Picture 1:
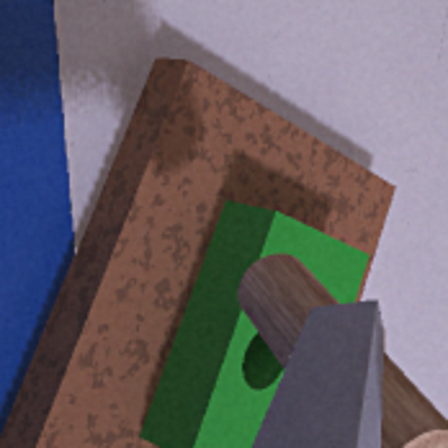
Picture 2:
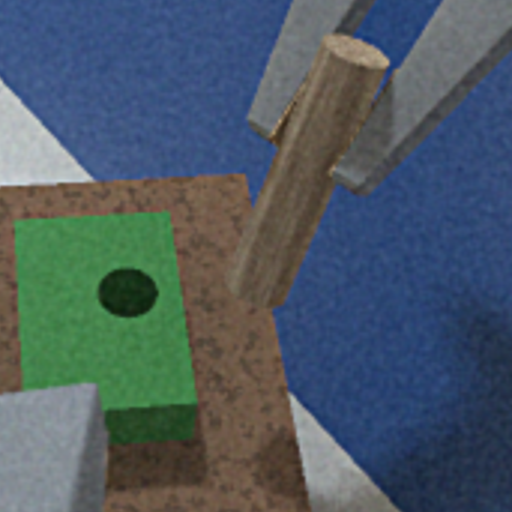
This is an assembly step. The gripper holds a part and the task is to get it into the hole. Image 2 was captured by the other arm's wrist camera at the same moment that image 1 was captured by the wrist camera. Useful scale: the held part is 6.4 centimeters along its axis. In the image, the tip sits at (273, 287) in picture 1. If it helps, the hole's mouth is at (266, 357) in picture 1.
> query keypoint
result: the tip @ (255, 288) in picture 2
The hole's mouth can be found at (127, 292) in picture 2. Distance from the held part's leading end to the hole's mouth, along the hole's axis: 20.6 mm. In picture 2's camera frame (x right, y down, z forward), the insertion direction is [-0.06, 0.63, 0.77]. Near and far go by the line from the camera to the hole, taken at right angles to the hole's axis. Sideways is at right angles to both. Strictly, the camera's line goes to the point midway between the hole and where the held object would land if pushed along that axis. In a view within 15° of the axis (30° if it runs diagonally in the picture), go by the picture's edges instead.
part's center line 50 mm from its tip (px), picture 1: (382, 421)
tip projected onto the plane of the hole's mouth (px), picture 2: (246, 335)

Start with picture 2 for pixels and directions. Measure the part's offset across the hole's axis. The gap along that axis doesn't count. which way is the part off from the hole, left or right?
right

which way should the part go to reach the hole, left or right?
left
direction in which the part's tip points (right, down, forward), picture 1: [-0.49, -0.28, 0.83]

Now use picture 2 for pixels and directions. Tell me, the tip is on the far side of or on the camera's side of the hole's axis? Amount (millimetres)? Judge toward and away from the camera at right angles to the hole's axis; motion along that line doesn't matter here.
camera's side, 9 mm

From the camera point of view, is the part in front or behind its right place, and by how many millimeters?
In front, 9 mm
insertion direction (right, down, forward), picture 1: [-0.82, -0.10, 0.57]
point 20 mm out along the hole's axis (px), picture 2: (130, 245)
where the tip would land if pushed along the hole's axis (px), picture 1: (207, 268)
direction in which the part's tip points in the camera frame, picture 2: [-0.31, 0.83, 0.45]

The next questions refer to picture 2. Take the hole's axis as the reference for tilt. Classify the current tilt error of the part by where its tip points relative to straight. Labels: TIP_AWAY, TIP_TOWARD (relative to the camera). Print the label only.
TIP_TOWARD

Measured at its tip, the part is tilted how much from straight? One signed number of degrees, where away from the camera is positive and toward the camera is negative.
-23.1°

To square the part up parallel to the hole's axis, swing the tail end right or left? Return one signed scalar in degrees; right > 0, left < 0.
-12.9
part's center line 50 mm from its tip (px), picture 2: (331, 107)
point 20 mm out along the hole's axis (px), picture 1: (328, 379)

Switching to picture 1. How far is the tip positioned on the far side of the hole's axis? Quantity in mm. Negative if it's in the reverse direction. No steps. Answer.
-29
